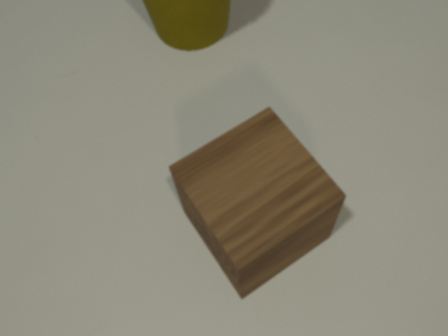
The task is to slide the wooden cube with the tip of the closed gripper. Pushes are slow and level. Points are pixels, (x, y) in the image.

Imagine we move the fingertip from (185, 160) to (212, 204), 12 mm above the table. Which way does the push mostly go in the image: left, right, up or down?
down

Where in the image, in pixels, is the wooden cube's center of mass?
(255, 204)

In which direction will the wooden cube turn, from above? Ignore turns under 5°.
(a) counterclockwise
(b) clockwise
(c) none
a
